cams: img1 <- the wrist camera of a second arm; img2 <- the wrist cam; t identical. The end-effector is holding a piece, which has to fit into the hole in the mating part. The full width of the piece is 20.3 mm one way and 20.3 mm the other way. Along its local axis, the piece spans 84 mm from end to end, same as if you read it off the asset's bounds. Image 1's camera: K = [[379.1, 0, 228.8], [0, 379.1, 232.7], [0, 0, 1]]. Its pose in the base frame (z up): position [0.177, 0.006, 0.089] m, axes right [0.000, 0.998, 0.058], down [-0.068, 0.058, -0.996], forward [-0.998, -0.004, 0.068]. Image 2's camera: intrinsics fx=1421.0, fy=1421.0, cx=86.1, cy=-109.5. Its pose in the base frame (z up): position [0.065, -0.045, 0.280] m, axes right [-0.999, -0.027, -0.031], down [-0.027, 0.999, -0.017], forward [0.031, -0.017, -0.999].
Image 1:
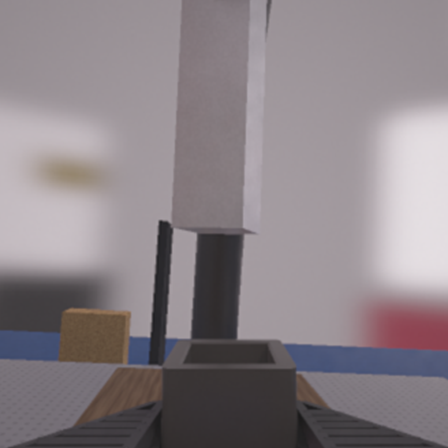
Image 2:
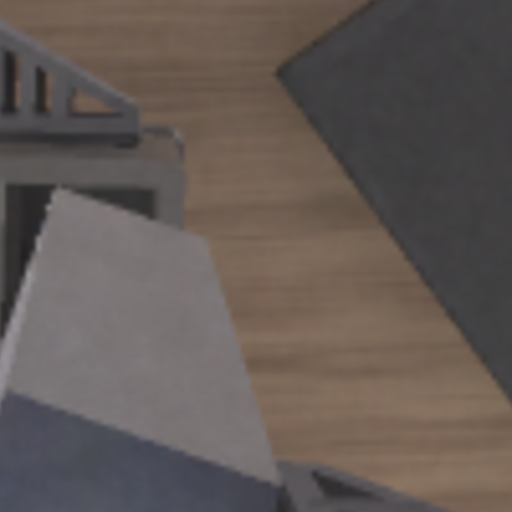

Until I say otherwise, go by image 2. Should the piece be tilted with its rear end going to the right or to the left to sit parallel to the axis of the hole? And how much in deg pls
Left, 1°
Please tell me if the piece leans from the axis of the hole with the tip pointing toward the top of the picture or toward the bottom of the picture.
Up
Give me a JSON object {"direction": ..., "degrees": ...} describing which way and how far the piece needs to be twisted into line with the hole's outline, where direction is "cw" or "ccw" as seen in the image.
{"direction": "ccw", "degrees": 17}
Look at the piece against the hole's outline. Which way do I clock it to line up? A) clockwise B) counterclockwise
B
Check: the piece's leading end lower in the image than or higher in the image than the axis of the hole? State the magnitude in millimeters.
Higher, 3.1 mm
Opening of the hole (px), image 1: [229, 351]
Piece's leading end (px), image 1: [218, 231]
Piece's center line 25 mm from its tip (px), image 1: [221, 146]
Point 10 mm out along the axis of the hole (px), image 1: [229, 314]
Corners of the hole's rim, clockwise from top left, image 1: [191, 342], [267, 342], [277, 363], [181, 363]
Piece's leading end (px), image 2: [105, 288]
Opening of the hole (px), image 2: [78, 264]
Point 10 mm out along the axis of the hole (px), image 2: [75, 276]
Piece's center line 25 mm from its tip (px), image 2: [103, 342]
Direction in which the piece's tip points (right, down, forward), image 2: [0.02, 0.04, 1.00]
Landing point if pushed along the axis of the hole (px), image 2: [109, 243]
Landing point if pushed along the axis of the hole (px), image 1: [217, 347]
